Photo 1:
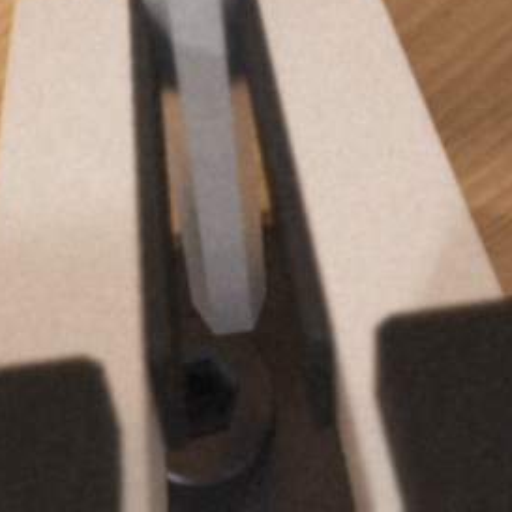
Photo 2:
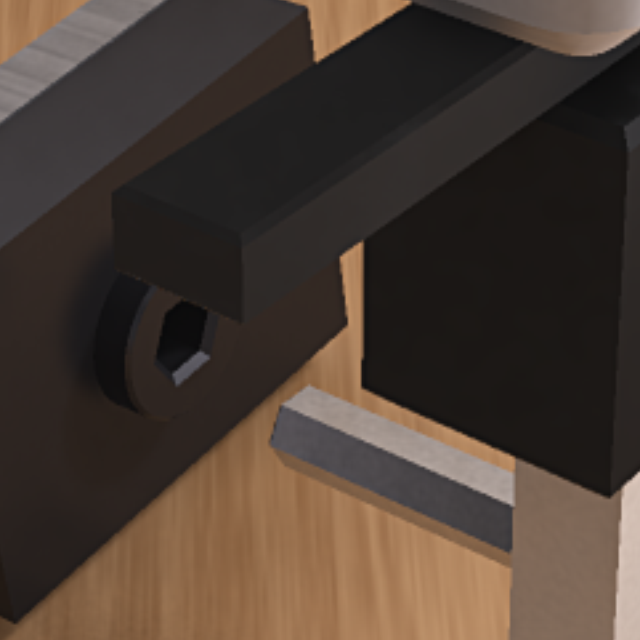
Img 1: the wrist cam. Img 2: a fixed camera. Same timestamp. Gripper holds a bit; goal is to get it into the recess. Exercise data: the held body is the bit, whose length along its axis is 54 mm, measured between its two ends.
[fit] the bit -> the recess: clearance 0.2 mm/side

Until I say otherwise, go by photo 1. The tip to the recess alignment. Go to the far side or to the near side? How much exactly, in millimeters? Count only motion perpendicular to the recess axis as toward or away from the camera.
0.4 mm to the near side

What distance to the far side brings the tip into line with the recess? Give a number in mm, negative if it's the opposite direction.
-0.4

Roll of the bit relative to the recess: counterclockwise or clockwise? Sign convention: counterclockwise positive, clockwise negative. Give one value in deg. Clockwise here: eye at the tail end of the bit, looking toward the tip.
-7
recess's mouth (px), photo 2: (187,335)

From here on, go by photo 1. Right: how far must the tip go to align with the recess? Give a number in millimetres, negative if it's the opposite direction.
-4.5

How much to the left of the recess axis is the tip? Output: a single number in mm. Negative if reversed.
-4.5
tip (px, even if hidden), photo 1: (229,301)
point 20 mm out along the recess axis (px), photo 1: (179,287)
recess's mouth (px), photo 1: (198,392)

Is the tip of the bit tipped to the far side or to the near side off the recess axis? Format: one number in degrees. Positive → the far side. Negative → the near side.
0
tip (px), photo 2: (292,423)

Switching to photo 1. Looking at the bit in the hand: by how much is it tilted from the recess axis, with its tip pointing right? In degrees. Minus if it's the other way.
0
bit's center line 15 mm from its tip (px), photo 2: (435,487)
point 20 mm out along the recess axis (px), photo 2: (368,411)
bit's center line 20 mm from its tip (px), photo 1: (214,171)
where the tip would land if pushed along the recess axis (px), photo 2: (155,364)
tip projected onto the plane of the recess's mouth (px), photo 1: (240,379)
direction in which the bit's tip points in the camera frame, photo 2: [-0.77, -0.28, 0.58]
